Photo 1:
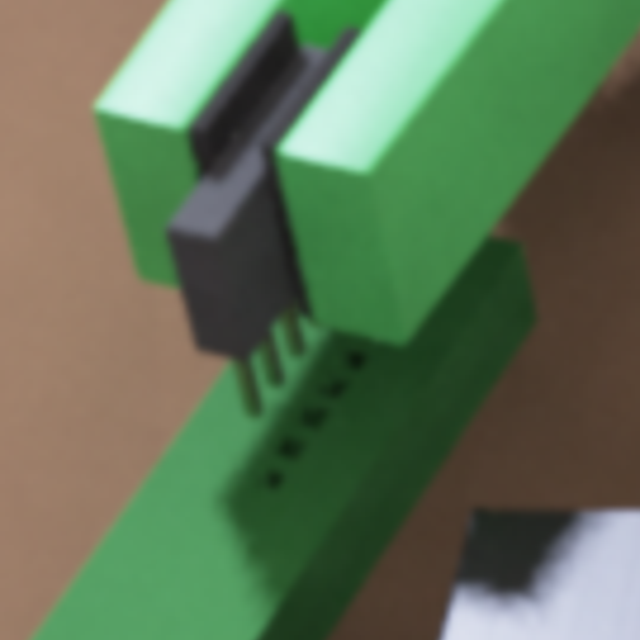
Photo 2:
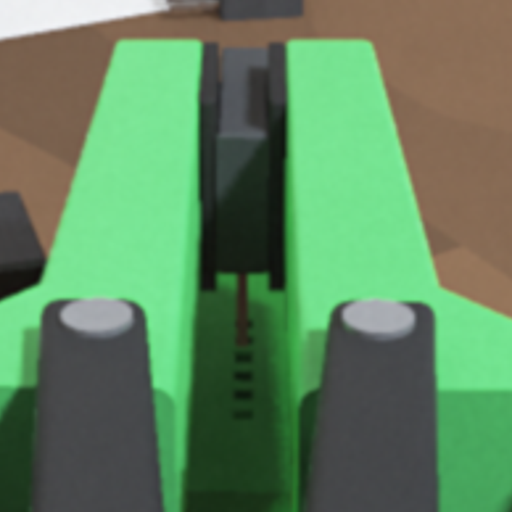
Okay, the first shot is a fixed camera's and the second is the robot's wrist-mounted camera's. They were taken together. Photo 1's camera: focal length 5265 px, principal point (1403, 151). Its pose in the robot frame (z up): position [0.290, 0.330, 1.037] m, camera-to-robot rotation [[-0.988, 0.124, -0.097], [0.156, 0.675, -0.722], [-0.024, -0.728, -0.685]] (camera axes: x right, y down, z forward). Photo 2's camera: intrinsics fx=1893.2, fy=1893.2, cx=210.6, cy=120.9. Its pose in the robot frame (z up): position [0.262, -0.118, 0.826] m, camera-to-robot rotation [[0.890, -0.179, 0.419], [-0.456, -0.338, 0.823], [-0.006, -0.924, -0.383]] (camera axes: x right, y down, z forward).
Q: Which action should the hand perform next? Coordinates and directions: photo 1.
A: It's lined up and straight, so slide it straight in.
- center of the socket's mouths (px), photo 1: (322, 402)
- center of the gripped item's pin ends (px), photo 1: (308, 338)
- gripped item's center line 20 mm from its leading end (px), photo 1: (264, 155)
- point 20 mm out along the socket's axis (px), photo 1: (280, 223)
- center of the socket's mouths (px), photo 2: (243, 365)
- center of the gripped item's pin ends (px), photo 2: (242, 299)
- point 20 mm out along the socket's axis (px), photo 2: (243, 178)
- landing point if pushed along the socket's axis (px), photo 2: (242, 365)
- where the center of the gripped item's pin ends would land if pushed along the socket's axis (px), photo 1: (323, 402)
